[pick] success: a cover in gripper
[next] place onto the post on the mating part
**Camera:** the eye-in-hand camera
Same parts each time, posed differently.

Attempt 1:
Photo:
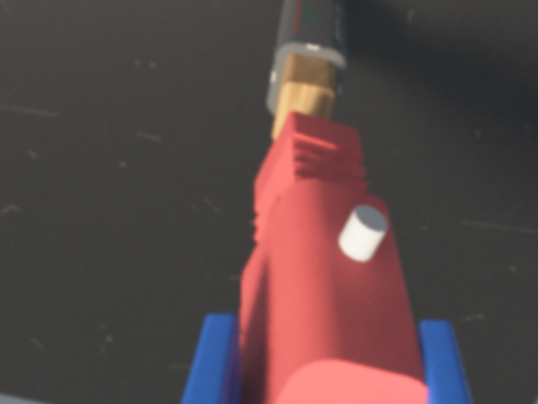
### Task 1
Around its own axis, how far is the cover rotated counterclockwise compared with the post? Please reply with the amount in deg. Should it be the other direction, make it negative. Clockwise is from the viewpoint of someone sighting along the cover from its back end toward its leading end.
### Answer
-12

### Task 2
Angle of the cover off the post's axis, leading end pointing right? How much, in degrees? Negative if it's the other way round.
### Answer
-6

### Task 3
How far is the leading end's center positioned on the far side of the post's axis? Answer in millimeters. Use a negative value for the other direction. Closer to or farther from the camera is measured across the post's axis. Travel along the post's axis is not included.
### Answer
1.7

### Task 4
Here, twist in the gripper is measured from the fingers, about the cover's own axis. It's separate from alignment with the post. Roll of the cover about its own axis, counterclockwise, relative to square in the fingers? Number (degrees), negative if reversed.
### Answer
-23

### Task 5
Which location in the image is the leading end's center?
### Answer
(306, 157)

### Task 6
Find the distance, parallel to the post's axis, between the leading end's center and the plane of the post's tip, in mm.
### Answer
16.9 mm

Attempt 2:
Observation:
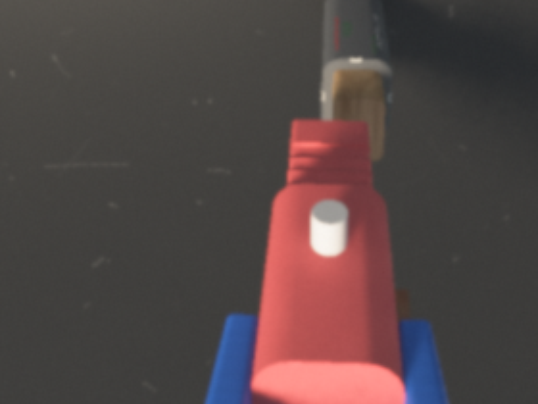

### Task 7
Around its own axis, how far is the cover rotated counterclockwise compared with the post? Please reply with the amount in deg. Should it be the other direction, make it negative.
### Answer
0

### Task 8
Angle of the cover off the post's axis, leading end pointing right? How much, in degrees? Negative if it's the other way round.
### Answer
0

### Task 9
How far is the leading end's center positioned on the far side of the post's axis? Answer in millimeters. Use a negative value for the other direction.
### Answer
-2.4

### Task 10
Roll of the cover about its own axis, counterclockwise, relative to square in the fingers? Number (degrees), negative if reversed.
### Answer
0

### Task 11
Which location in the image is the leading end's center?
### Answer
(330, 161)

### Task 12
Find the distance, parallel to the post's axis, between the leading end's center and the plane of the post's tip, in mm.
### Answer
17.7 mm

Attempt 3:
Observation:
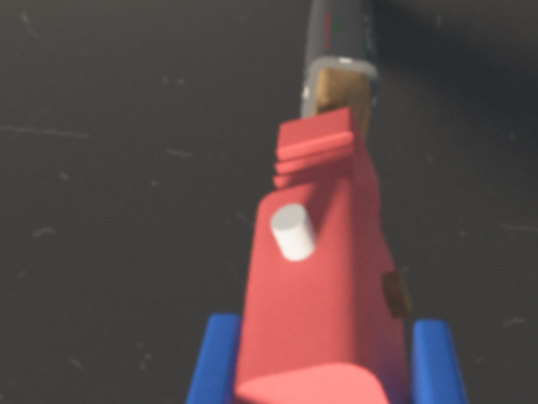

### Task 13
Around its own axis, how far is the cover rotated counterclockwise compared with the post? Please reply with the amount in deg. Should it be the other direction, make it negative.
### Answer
26

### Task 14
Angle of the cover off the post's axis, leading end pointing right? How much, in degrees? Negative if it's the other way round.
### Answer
0

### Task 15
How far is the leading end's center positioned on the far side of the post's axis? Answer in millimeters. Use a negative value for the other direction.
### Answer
-1.5

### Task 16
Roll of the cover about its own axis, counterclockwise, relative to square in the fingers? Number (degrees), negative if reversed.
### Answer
18

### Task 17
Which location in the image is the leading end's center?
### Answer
(330, 153)

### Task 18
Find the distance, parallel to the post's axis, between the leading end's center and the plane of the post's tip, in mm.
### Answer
12.3 mm

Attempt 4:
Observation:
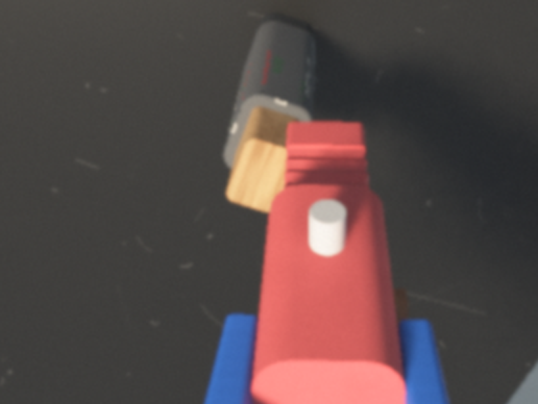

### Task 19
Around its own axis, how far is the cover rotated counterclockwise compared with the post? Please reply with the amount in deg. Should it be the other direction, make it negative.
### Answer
20

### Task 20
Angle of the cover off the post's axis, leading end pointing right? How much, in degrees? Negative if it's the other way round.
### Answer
-1

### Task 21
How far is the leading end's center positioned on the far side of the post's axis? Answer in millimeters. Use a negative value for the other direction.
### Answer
-6.4

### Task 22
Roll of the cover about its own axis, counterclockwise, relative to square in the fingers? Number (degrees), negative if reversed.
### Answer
0

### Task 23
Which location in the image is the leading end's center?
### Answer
(325, 163)

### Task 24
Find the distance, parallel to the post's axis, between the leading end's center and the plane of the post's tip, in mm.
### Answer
0.5 mm

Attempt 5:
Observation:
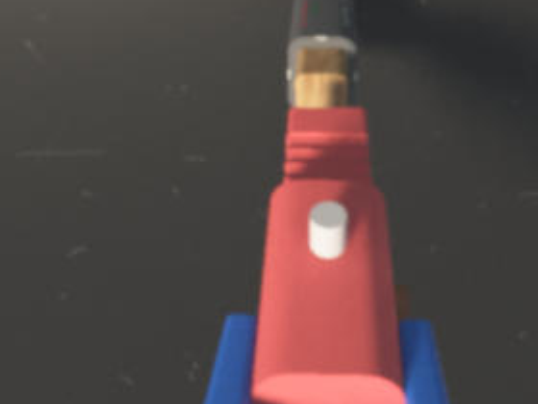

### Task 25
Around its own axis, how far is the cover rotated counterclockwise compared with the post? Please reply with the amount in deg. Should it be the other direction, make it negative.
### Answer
0

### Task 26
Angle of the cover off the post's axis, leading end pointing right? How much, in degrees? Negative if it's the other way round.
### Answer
-1

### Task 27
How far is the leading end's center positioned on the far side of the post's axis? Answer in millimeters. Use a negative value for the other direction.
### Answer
0.1

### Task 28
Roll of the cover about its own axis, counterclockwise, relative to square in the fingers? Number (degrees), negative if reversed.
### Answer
0

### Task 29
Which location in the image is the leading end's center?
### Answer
(327, 146)

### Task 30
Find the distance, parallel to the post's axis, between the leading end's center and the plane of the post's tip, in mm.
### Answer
20.2 mm

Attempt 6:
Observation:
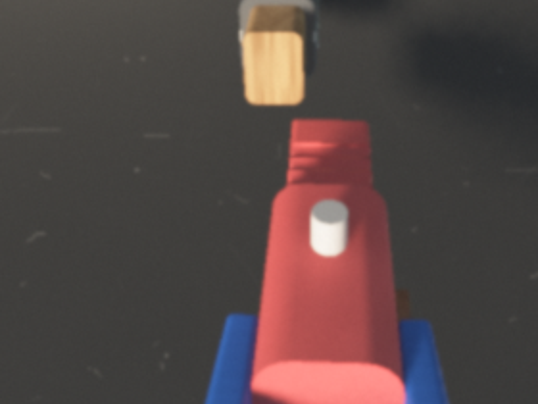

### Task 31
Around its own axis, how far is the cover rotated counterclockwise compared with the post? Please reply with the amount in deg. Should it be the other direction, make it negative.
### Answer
-1

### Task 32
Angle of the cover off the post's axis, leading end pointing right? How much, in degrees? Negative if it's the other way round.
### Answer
0

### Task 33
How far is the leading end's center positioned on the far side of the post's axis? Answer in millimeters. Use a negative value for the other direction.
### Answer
25.3

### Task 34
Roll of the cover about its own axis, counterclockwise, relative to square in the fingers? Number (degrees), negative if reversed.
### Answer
0

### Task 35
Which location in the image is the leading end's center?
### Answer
(330, 161)

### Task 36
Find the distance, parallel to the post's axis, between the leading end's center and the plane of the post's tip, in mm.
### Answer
4.1 mm

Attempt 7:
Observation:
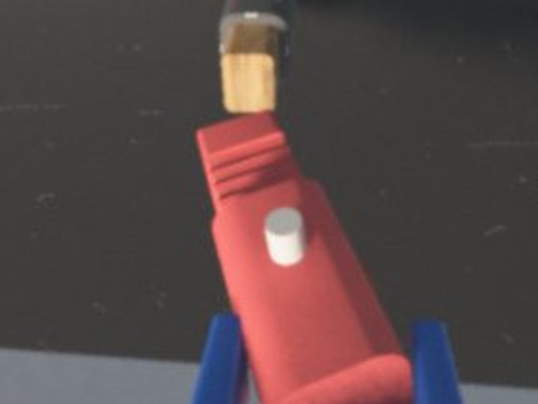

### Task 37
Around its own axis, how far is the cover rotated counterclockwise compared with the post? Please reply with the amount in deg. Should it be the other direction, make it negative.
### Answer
7

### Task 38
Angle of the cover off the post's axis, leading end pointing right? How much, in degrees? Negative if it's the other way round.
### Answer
-20

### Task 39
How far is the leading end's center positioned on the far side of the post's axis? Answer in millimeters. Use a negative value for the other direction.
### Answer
0.6

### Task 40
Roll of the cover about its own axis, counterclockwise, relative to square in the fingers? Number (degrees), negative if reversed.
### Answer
7

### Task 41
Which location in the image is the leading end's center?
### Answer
(242, 157)

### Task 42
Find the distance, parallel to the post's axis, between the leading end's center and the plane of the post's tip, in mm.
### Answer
31.1 mm

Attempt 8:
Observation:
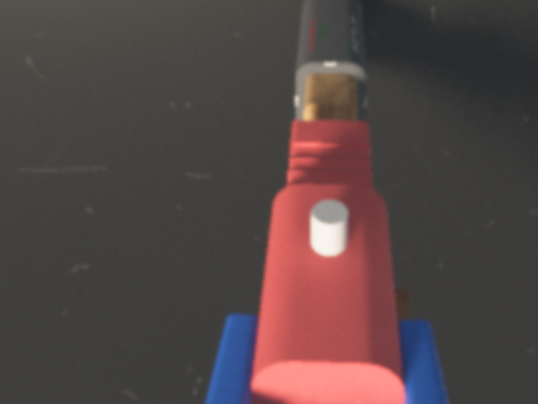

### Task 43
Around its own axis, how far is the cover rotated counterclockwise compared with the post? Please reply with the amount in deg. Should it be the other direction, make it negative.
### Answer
0

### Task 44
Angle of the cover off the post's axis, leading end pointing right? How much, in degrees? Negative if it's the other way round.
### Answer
0

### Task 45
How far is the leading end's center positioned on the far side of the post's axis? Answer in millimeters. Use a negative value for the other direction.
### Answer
0.0

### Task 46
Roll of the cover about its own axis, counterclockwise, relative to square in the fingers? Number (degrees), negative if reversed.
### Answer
0

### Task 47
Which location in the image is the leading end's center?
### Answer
(330, 161)

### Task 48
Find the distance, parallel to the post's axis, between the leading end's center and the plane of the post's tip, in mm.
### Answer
11.5 mm
